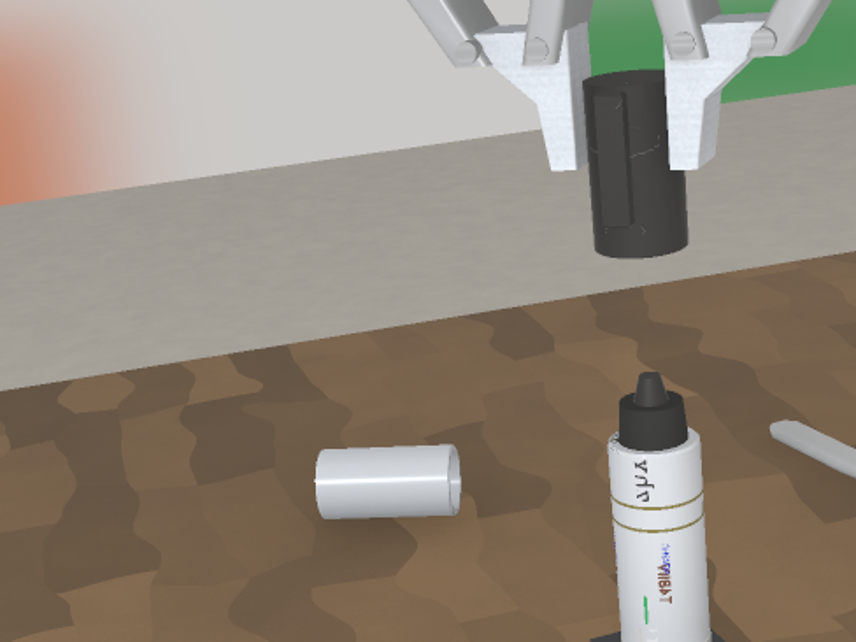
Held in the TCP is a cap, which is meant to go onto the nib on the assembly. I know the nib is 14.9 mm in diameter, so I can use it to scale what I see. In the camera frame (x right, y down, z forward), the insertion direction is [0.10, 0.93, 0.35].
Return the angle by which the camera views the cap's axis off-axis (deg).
75
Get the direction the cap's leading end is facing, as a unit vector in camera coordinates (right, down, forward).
[0.10, 0.93, 0.35]
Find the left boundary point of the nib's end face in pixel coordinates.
(638, 375)
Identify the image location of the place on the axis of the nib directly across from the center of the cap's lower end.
(641, 246)
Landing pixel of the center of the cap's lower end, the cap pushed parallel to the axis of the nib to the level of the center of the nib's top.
(649, 374)
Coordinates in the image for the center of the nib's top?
(649, 374)
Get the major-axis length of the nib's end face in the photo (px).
21
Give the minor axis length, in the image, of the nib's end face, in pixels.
7
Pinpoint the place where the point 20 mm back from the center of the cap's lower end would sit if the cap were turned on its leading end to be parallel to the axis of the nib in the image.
(635, 149)
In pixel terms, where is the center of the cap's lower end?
(641, 246)
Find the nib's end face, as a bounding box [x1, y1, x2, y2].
[638, 371, 660, 378]
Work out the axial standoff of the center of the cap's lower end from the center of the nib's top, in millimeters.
27.8
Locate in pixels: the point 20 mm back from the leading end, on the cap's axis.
(635, 149)
